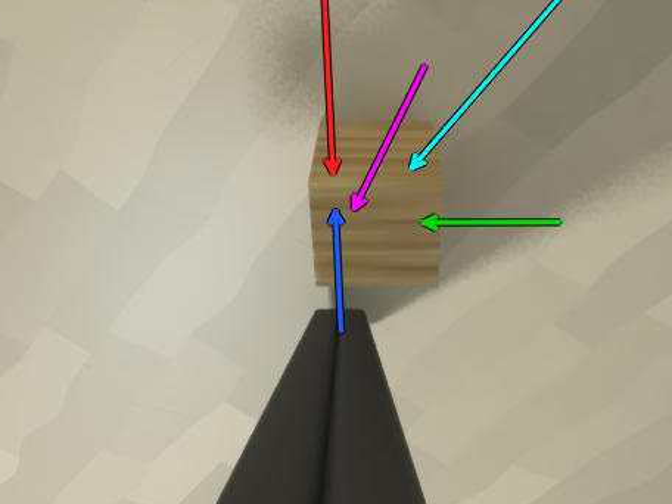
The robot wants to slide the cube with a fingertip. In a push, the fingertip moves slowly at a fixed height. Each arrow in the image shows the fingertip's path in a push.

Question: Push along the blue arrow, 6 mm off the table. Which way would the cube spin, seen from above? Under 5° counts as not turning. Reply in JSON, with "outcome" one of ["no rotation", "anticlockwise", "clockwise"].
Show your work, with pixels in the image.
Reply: The push goes from [341, 330] to [335, 211].
In the image, it goes mostly up.
The center of mass is at [376, 200]. Projected to the push's height, it's at [376, 183].
The push's line passes left of the center of mass.
Pushing up, left of the center of mass, turns it clockwise.
Answer: {"outcome": "clockwise"}
